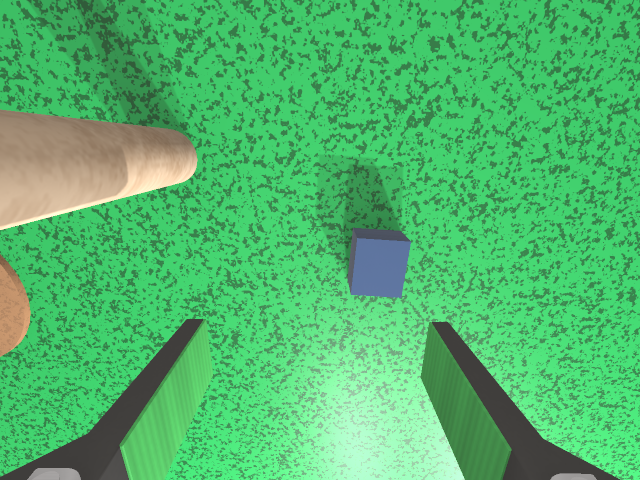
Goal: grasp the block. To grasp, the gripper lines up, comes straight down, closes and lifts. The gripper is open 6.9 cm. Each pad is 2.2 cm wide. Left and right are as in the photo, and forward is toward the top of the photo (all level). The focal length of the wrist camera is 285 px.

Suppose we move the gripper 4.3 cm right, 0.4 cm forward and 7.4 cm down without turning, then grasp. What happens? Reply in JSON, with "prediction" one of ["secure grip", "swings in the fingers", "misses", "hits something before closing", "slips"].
{"prediction": "secure grip"}

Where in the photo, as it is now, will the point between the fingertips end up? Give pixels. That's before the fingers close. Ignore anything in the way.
(394, 254)

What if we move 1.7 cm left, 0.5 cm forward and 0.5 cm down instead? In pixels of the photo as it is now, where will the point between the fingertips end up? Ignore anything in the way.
(265, 328)

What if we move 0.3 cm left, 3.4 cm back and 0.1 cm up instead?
(309, 428)

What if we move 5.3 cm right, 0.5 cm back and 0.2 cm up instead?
(484, 366)
